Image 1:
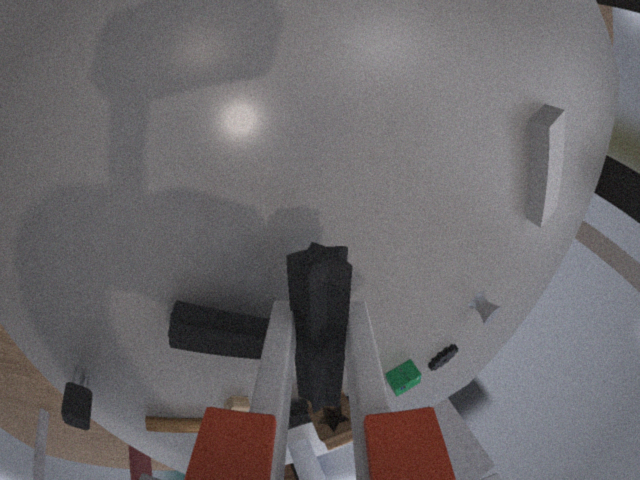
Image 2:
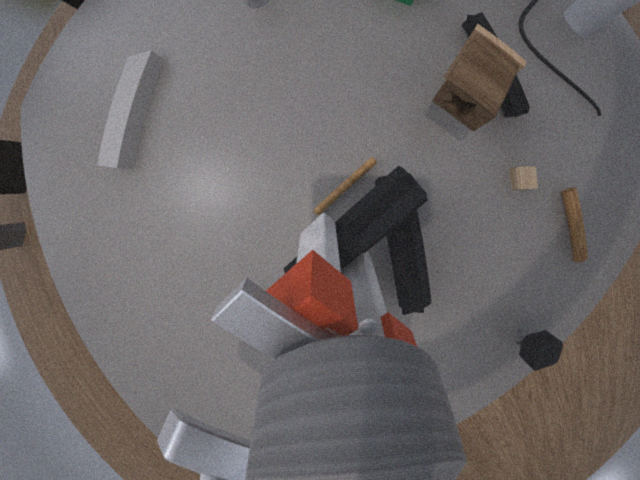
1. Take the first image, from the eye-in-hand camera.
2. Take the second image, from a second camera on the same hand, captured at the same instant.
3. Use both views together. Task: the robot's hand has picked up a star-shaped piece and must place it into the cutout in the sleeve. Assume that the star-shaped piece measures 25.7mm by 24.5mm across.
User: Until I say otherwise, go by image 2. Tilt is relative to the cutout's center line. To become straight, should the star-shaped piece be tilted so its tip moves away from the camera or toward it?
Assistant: It should be tilted so its tip moves away from the camera.
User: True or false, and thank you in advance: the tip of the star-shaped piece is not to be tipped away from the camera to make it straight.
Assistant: False
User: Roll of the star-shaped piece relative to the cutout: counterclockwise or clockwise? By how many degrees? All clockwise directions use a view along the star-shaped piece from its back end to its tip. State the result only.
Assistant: clockwise, 20°
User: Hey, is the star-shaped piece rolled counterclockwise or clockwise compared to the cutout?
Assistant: clockwise
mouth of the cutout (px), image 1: [332, 416]
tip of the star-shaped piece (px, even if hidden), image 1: [320, 397]
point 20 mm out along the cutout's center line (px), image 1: [329, 411]
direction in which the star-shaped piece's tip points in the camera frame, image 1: [0.00, 0.92, 0.39]
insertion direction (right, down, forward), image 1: [0.17, 0.78, 0.60]
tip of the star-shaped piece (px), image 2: [415, 182]
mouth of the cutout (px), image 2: [462, 107]
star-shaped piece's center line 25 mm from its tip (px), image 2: [382, 211]
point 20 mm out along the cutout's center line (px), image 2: [447, 131]
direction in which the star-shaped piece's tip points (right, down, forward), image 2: [0.70, -0.62, -0.34]
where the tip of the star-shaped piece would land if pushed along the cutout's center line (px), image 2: [461, 107]
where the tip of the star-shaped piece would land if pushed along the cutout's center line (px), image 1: [332, 416]
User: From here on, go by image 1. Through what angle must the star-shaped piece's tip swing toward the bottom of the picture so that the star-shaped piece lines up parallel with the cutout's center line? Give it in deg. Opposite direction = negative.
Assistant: -14
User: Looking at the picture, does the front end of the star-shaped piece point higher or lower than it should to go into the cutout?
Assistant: lower
